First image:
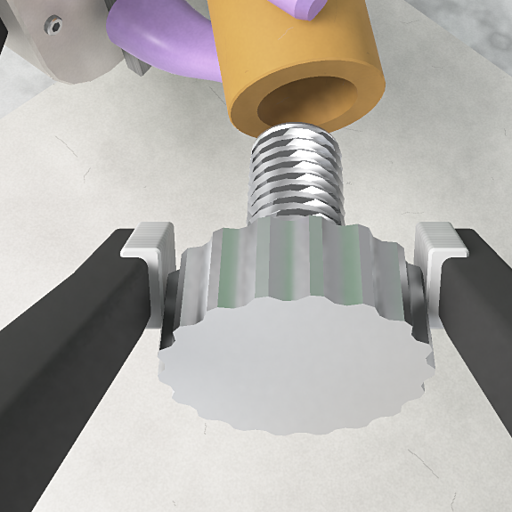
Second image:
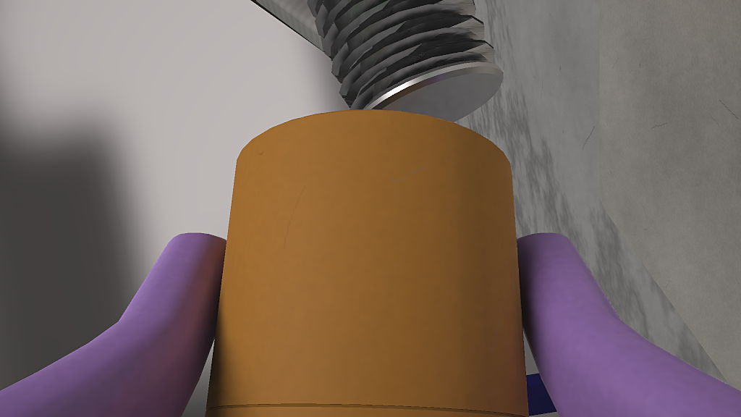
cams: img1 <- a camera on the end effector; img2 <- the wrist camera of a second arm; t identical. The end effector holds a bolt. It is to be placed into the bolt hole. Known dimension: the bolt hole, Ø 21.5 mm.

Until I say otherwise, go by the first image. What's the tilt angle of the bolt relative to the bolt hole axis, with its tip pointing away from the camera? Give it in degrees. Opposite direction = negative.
+22

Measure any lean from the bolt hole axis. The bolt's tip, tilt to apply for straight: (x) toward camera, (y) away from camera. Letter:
x

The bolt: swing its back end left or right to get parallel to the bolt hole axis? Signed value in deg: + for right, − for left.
+8

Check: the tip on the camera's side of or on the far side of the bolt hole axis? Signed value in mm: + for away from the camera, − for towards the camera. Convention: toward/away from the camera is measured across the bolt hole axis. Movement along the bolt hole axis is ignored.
+6.3

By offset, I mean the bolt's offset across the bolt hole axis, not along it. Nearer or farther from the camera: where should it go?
nearer

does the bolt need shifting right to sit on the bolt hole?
yes

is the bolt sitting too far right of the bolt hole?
no
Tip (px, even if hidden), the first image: (295, 153)
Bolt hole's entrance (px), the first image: (307, 104)
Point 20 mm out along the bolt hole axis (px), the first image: (326, 191)
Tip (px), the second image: (430, 111)
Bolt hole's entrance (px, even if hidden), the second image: (373, 179)
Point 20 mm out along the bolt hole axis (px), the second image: (377, 47)
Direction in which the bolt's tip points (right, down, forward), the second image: [0.33, 0.93, -0.18]
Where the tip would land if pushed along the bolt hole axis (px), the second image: (431, 166)
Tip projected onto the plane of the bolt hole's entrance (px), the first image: (289, 122)
